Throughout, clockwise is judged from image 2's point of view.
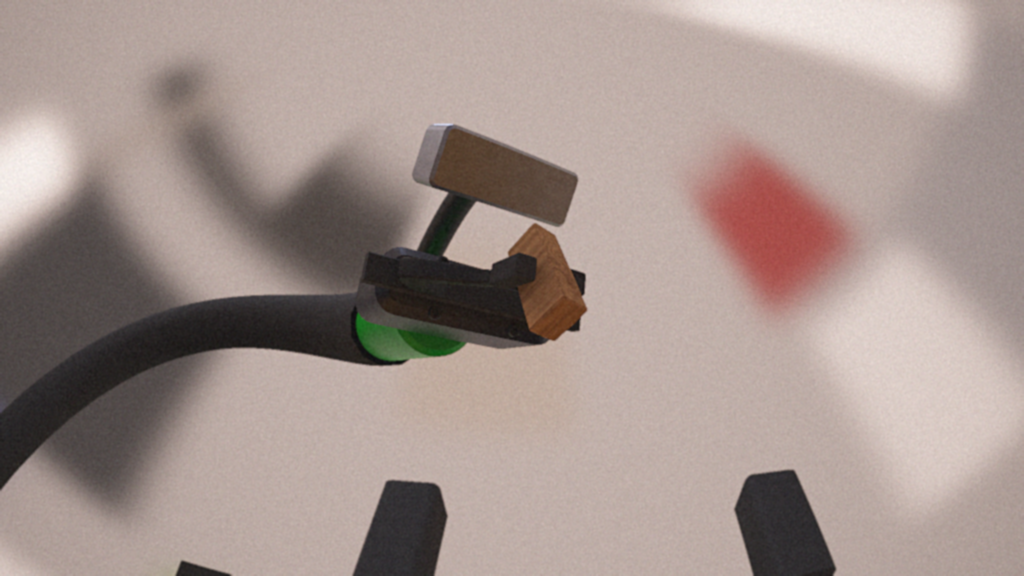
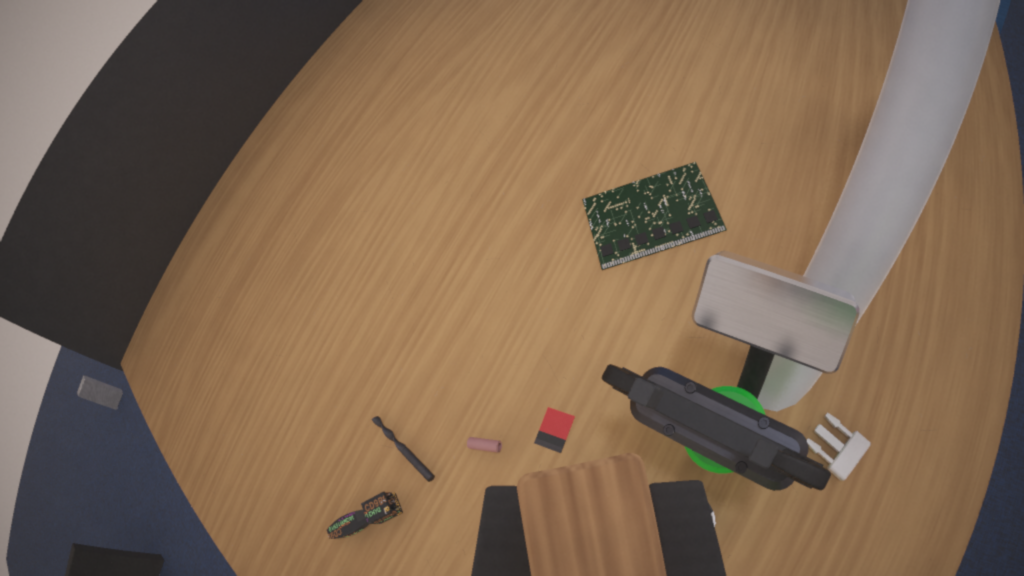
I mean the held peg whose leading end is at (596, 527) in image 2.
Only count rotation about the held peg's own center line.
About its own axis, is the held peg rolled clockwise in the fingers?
no
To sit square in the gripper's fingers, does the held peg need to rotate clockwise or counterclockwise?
clockwise
